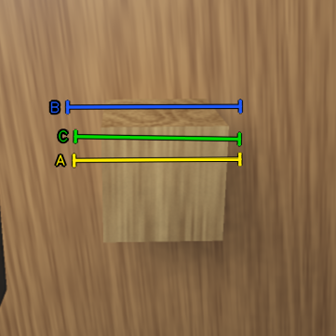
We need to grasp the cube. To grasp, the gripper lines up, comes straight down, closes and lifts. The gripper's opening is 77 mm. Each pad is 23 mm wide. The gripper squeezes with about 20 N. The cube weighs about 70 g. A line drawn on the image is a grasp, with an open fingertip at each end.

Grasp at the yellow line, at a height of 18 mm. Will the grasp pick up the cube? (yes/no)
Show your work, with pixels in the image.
Open fingertips: [74, 160] and [239, 159]
Way in: clear.
The fingers overlap it by 31 mm from their tips.
Width at the pads: 48 mm
Once gripped, the pads press on it head-on.
Weight: about 70 g
Center of mass: [159, 164], 1 mm horizontally from the middle of where it's gripped
The pads can hold that.
Answer: yes
